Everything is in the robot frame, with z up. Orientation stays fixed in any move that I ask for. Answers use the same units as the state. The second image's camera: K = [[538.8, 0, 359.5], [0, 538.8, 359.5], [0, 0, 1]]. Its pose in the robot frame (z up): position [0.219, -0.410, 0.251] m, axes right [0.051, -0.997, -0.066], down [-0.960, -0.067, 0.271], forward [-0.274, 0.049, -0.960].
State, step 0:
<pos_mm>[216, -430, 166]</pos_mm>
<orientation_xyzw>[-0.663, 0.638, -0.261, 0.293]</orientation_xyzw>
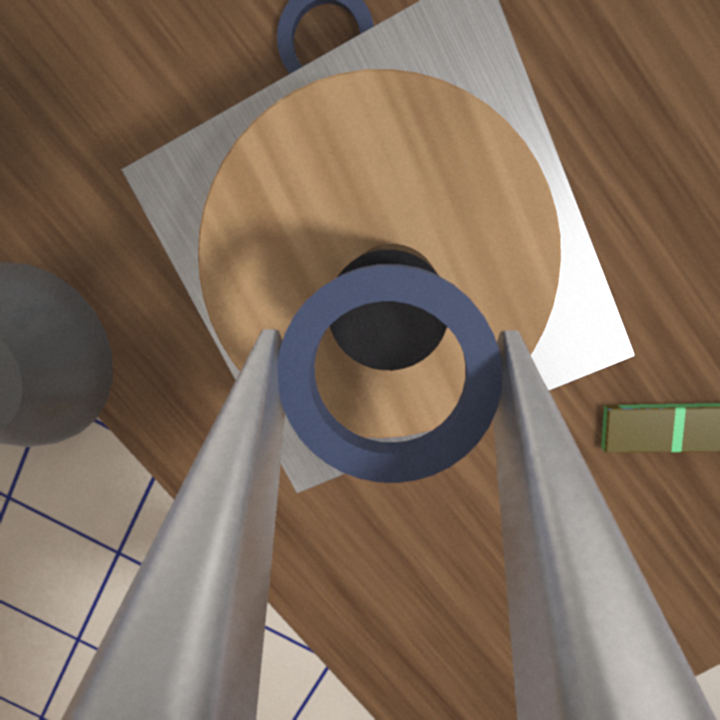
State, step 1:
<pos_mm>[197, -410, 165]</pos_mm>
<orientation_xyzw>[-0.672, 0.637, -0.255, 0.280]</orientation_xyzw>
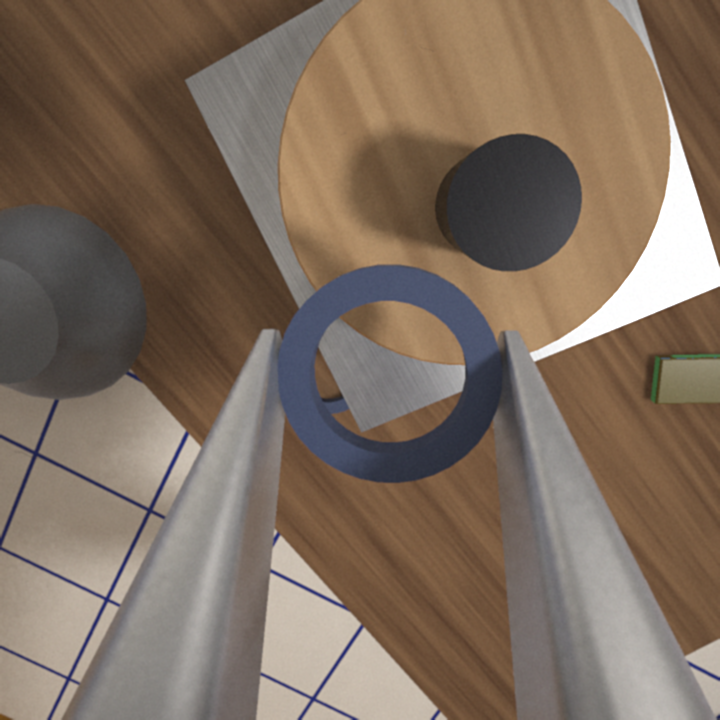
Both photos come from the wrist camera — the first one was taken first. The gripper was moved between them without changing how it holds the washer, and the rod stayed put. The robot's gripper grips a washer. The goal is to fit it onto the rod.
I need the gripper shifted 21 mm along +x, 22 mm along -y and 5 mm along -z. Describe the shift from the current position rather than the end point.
[21, -22, -5]

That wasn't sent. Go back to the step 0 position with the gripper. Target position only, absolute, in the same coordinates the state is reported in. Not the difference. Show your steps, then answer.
Now at [197, -410, 165]
Move by [19, -20, 1]
x: 197 + 19 = 216
y: -410 - 20 = -430
z: 165 + 1 = 166
Final answer: [216, -430, 166]
